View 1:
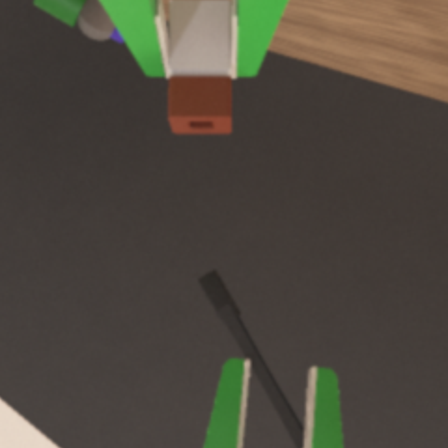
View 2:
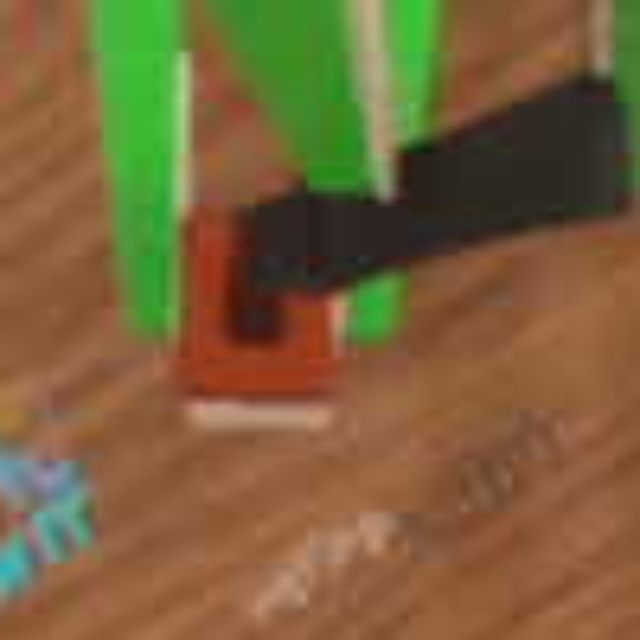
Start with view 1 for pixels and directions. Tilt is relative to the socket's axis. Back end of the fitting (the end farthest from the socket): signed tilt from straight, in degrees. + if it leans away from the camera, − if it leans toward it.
-1.6°

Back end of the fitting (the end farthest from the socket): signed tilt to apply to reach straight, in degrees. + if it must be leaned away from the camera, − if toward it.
1.6°

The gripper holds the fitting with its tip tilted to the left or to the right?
The tip is tilted to the left.

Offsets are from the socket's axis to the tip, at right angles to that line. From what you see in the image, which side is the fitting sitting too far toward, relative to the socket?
The right

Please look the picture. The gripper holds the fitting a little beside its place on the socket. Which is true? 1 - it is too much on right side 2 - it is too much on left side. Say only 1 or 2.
1

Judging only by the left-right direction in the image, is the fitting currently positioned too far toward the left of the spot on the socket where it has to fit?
No

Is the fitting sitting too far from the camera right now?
Yes

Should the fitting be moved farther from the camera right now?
No

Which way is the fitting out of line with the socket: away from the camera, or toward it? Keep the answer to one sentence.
It is out of line away from the camera.
